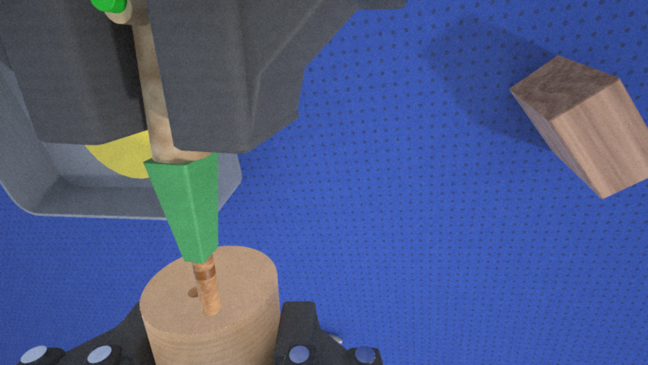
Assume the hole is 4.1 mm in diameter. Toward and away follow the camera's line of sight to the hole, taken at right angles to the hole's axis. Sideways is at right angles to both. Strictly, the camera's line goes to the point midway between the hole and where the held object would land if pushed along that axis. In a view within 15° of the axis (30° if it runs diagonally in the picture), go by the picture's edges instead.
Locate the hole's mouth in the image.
(196, 291)
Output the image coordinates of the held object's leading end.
(211, 309)
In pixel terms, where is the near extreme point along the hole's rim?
(197, 296)
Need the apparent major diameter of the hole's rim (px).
19 px
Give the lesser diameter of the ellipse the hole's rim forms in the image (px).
10 px
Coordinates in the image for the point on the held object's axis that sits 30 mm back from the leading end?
(183, 156)
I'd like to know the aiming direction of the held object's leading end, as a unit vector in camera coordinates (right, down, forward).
[0.00, 0.93, 0.38]
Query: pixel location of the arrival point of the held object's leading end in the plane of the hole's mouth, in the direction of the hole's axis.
(218, 345)
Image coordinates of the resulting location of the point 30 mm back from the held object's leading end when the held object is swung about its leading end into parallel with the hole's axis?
(183, 156)
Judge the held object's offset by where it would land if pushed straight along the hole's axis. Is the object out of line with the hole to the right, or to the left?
right
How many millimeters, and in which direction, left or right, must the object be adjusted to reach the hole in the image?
2.2 mm, left
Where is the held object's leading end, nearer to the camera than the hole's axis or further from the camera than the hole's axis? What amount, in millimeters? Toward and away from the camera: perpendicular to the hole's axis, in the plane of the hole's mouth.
nearer, 18.2 mm
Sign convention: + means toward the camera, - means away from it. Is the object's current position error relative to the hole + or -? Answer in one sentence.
The error is +.
